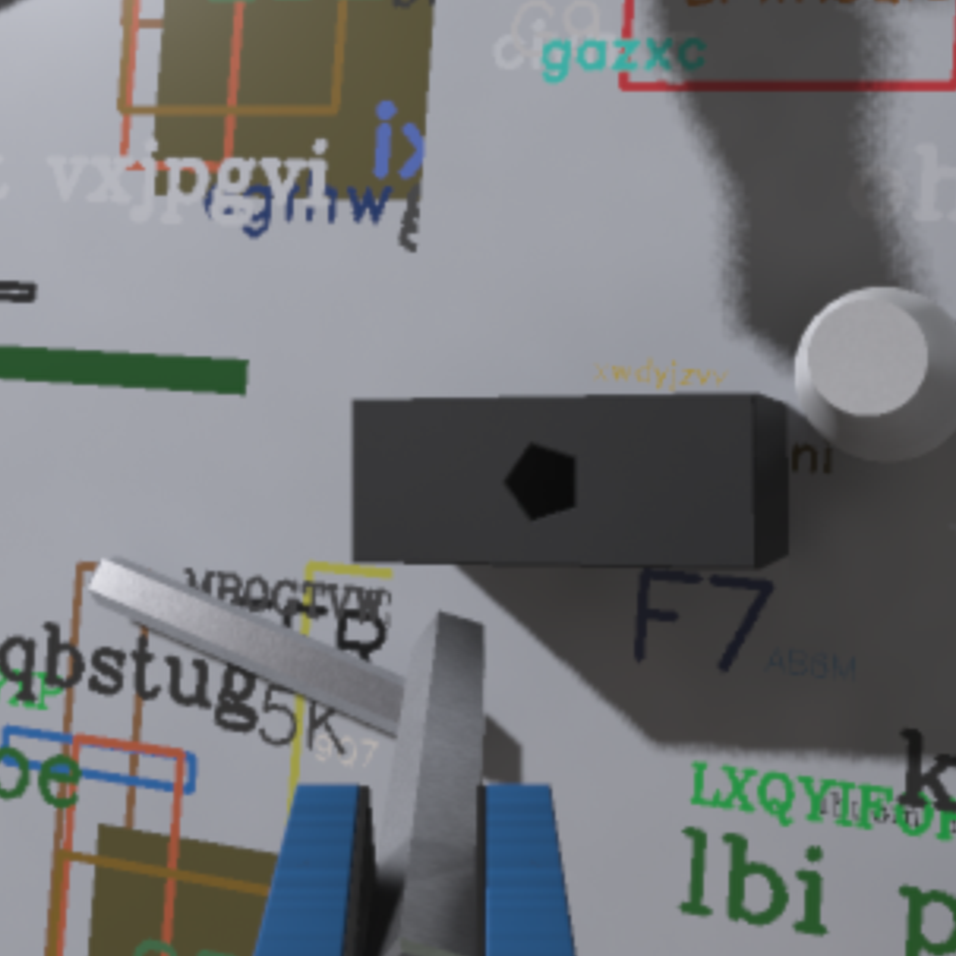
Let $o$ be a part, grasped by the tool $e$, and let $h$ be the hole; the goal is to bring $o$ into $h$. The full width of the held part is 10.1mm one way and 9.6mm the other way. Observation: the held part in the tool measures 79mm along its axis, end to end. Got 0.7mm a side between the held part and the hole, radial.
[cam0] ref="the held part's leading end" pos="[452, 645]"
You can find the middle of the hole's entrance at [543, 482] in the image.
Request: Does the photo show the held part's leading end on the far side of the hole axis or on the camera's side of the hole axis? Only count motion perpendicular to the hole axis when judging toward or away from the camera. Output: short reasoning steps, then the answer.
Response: Tip at [452, 645], hole at [543, 482]
Gap along the axis ≈ 34.8 mm
Pushed straight in, it lands at [527, 619]
Its miss has a component of 42.2 px away from the camera
Scale that way ≈ 6.29 px/mm
Offset = 42.2 / 6.29 = 6.7 mm
=> Far side
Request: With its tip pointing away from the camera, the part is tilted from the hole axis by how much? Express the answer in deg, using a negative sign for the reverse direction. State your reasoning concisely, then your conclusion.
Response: Tip at [452, 645]
50 mm back along its center line: [436, 826]
If it were straight, that would be at [286, 702]
The difference has a component of 110.6 px towards the camera
At about 9.35 px/mm, that's 110.6 / 9.35 = 11.8 mm
Its back end leans asin(11.8 / 50) = 14° that way, so its tip points away from the camera
=> 14
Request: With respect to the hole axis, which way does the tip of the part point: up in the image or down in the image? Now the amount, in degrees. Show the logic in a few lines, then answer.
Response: Tip at [452, 645]
50 mm back along its center line: [436, 826]
If it were straight, that would be at [286, 702]
The difference has a component of 149.8 px down in the image
At about 10.39 px/mm, that's 149.8 / 10.39 = 14.4 mm
Its back end leans asin(14.4 / 50) = 17° that way, so its tip points up in the image
=> 17° up
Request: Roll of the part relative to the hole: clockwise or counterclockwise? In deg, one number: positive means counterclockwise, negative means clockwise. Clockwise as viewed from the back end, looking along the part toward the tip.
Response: -2
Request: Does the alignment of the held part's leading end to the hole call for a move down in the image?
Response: No
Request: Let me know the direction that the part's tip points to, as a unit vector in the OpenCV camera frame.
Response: [0.01, -0.17, 0.98]
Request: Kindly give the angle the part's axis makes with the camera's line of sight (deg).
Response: 20
